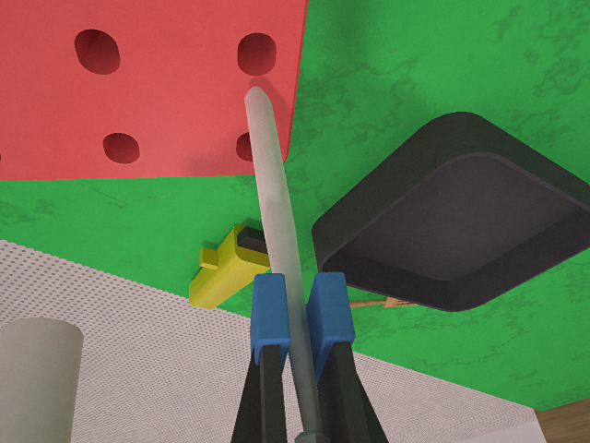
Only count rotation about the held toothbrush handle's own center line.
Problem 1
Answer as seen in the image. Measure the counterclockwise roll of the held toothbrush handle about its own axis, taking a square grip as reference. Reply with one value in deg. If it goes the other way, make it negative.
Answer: 29
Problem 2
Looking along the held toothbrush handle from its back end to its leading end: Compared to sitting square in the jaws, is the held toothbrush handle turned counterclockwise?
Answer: Yes
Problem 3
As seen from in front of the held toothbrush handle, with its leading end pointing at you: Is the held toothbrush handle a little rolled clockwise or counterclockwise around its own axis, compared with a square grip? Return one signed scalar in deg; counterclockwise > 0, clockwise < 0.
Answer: -29
